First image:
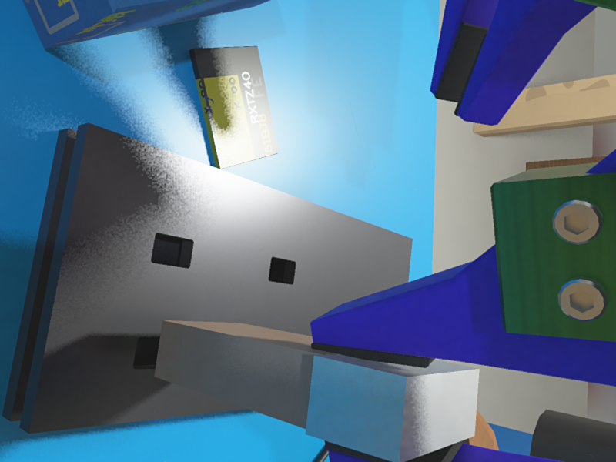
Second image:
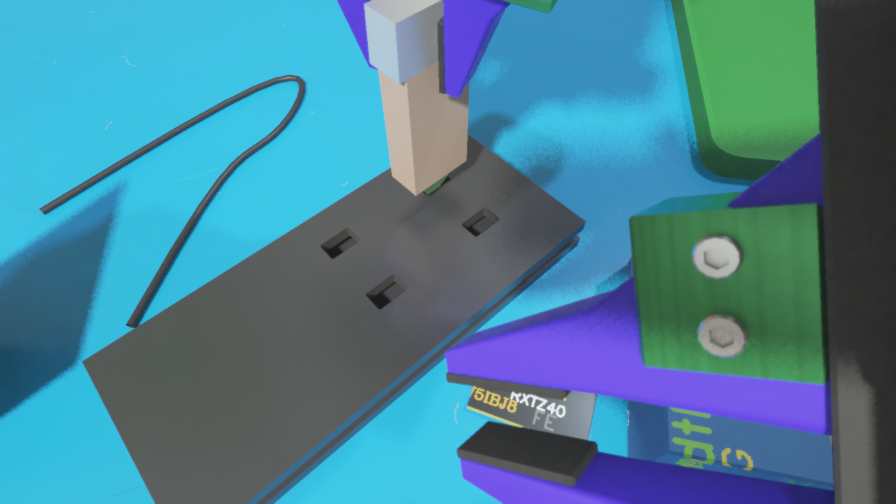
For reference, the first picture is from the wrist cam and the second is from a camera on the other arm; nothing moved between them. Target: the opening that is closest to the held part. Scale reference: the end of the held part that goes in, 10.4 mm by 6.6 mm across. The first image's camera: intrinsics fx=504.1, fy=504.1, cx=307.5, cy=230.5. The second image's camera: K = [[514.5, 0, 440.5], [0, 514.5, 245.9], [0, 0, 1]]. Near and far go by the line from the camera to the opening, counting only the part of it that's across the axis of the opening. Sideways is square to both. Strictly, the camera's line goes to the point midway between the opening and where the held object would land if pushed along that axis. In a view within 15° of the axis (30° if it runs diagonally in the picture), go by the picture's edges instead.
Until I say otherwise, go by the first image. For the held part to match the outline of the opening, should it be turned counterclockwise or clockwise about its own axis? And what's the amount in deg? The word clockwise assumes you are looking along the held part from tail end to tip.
Clockwise, 1 degree

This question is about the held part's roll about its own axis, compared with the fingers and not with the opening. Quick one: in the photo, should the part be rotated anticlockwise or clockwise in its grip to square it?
It should be rotated anticlockwise in its grip.

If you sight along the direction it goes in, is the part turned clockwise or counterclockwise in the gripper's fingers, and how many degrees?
Clockwise, 20 degrees

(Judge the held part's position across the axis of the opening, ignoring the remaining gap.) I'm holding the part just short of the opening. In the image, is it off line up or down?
up

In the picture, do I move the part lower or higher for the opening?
Move it lower in the picture.

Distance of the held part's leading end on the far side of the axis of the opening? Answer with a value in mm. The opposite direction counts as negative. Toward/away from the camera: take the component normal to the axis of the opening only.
2.6

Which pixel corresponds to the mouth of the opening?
(156,353)

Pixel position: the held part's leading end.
(176,341)

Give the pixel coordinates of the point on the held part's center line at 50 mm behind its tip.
(363,389)

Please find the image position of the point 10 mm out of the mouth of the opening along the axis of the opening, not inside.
(184,361)

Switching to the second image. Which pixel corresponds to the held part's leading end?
(430,187)

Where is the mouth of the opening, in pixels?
(432,181)

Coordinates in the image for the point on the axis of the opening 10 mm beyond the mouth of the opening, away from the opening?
(431,159)

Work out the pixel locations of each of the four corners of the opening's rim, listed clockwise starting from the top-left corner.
(413,183), (437,168), (451,179), (427,195)

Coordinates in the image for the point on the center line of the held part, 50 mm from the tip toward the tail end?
(424,48)

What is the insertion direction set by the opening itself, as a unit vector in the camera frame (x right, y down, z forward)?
[0.01, 0.58, 0.82]

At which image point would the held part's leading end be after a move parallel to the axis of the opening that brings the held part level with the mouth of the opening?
(430,191)

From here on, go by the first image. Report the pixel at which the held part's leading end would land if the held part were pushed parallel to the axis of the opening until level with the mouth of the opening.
(171,340)
